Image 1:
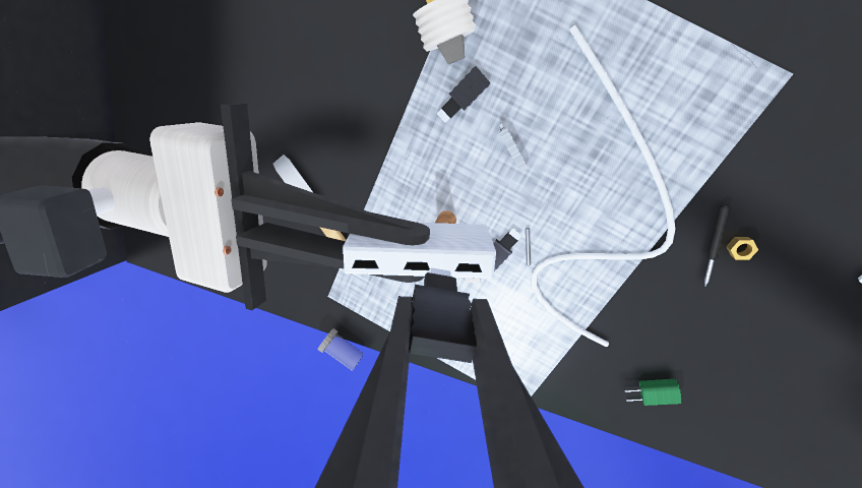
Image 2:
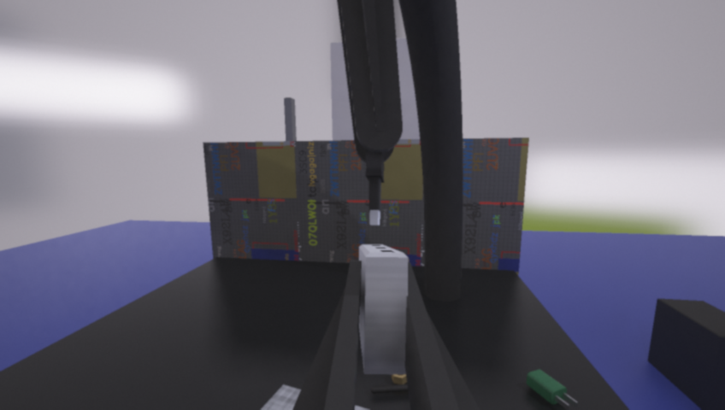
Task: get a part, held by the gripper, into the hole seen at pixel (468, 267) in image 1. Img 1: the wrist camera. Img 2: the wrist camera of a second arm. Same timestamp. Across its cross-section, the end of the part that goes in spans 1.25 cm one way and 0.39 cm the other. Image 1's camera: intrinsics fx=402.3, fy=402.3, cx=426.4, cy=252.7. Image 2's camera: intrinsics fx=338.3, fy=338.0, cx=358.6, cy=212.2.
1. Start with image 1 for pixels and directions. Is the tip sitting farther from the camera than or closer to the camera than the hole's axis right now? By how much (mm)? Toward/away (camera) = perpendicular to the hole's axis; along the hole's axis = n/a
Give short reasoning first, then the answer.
Image 1: tip at (439, 272), hole at (468, 267)
Image 2: tip at (374, 224), hole at (376, 245)
Let g be the gap along the axis, d the offset away from image 1's camera, and s the offset to the right in image 1
s ≈ -13.5 mm
In image 1 it looks -0.1 mm out along the axis: 0.44 g + 0.9 d + 0.07 s = -0.1
In image 2 it looks 9.7 mm out along the axis: 1.0 g + 0.01 d + 0.04 s = 9.7
Solving: g = 10.3 mm, d = -4.1 mm
=> 4.1 mm closer

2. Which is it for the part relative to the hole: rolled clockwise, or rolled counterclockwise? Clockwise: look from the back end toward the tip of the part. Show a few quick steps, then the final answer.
Across its tip, its midline runs from (427, 270) to (452, 274)
Matched to the hole, that would run from (427, 272) to (452, 273)
So it's rolled about 9° clockwise
=> Clockwise

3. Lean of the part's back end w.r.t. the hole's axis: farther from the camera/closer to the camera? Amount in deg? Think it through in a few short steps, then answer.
Tip at (439, 272)
50 mm back along its center line: (442, 338)
If it were straight, that would be at (442, 338)
The difference has a component of 0.0 px closer to the camera
At about 2.47 px/mm, that's 0.0 / 2.47 = 0.0 mm
Its back end leans asin(0.0 / 50) = 0° that way
=> 0°

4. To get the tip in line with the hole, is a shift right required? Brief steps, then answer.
Tip at (439, 272), hole at (468, 267)
Gap along the axis ≈ 10.2 mm
Pushed straight in, it lands at (439, 263)
Its miss has a component of 28.4 px left
Scale that way ≈ 2.1 px/mm
Offset = 28.4 / 2.1 = 13.5 mm
=> Yes

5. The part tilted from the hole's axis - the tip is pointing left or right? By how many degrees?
0°
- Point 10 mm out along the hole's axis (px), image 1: (470, 277)
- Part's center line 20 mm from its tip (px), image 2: (375, 182)
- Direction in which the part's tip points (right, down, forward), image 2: [-0.01, 1.00, -0.06]
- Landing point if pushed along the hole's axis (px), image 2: (374, 246)
